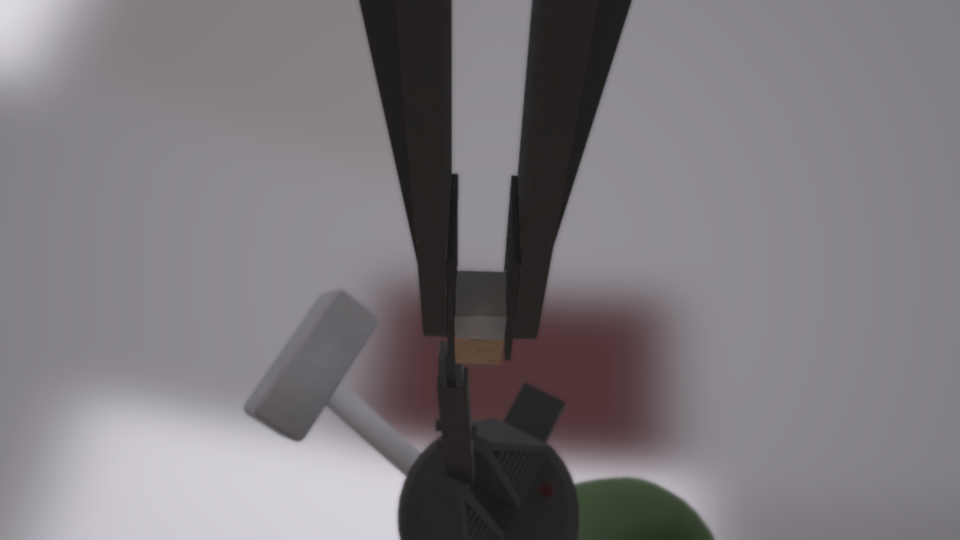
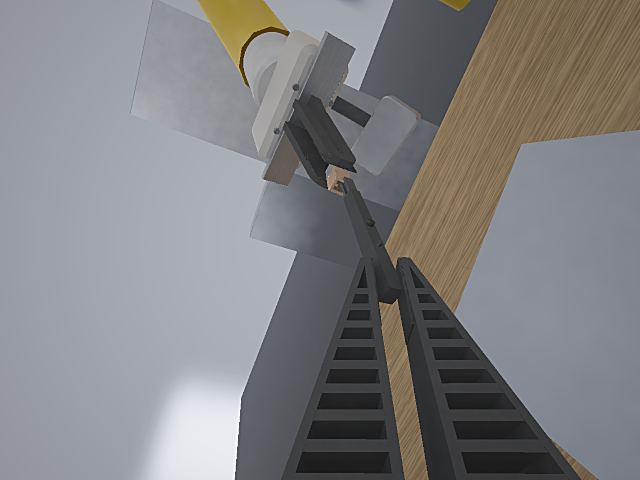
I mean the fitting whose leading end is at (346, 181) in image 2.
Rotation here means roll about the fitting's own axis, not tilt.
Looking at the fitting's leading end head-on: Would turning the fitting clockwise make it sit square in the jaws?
Yes
